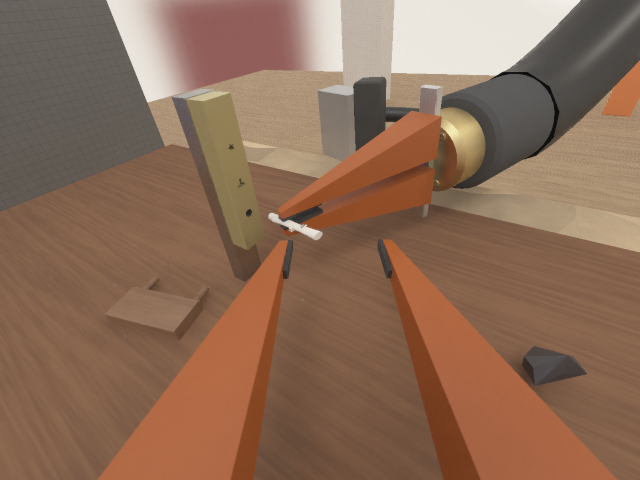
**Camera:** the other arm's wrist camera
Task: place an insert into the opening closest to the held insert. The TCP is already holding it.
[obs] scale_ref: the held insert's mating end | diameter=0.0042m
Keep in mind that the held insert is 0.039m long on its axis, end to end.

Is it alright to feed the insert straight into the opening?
No. Tilt the insert's rear end 2.5° up in the image and 8.6° away from the camera, pivoting on its leading end. Move the insert 2.5 mm down in the image and 2.6 mm towards the camera. Then guide it straight in.
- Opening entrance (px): (248, 213)
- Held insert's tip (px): (271, 216)
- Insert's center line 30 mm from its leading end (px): (306, 231)
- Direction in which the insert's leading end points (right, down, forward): [-0.72, -0.31, 0.62]
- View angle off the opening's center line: 46.1°
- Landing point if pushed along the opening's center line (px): (253, 210)
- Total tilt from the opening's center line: 9.0°
